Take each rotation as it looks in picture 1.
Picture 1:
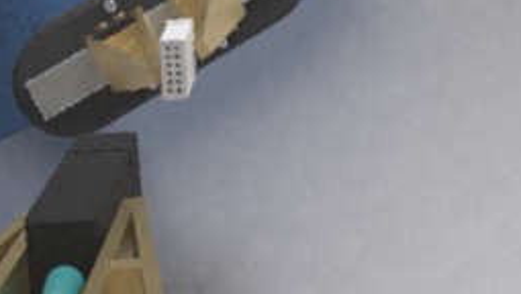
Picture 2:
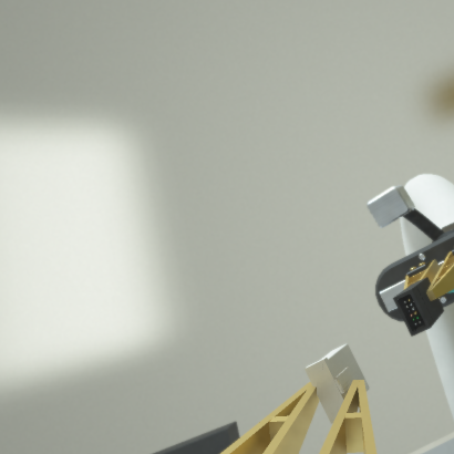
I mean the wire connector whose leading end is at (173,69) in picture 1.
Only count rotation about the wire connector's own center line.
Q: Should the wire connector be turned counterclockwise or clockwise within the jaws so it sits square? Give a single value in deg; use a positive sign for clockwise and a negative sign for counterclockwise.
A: -26
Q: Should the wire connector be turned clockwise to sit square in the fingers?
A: No
